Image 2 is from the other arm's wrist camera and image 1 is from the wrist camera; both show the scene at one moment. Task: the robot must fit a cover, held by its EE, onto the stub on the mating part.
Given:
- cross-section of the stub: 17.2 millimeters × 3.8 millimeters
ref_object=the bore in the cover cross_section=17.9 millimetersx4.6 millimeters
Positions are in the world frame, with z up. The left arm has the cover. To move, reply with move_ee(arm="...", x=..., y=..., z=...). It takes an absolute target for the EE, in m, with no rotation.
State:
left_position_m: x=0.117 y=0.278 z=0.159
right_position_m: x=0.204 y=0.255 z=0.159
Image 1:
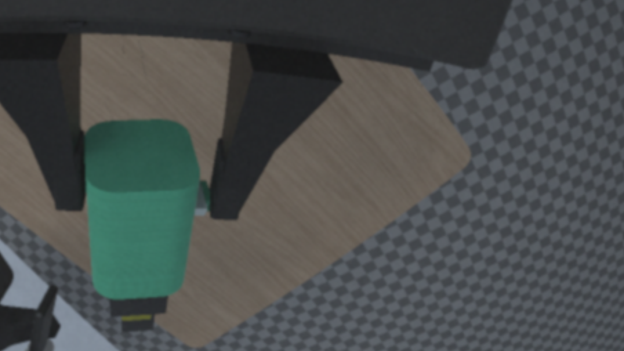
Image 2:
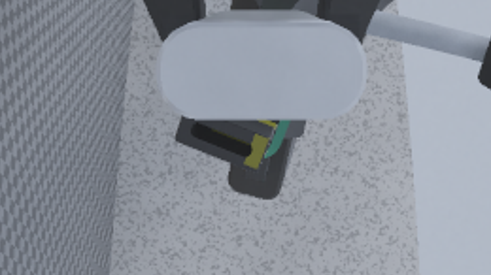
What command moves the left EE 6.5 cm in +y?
move_ee(arm="left", x=0.117, y=0.343, z=0.159)
